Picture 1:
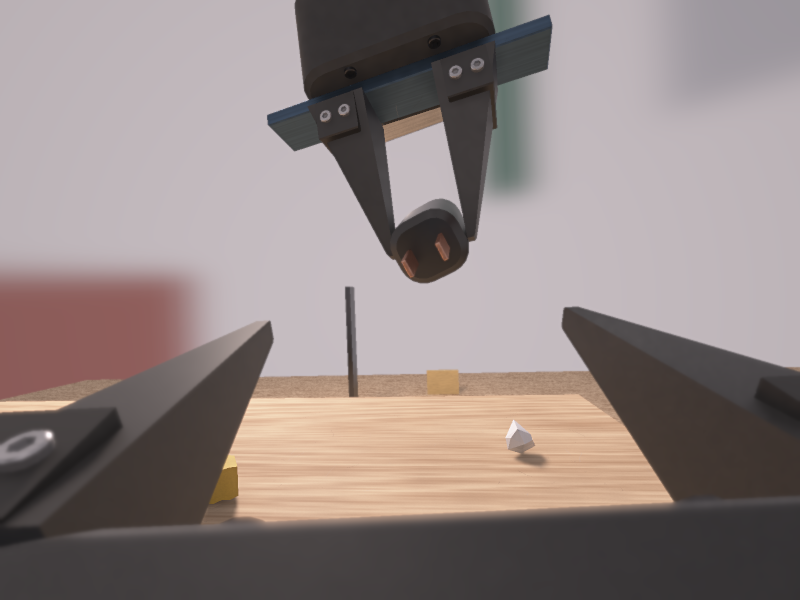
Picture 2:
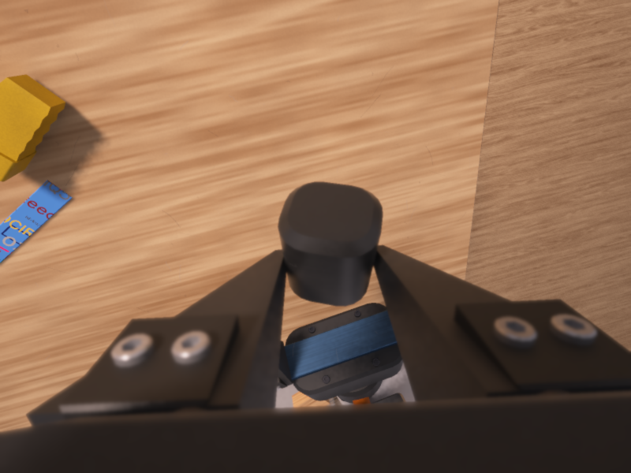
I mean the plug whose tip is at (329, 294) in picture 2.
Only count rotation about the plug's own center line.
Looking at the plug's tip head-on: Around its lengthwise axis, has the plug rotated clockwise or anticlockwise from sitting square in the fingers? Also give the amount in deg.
14° anticlockwise

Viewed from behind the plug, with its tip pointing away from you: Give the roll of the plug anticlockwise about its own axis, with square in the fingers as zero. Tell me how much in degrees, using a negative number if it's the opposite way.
-14

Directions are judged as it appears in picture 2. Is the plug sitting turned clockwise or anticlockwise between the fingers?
Clockwise

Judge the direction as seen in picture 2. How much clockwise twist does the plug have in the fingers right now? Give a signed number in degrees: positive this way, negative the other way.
14
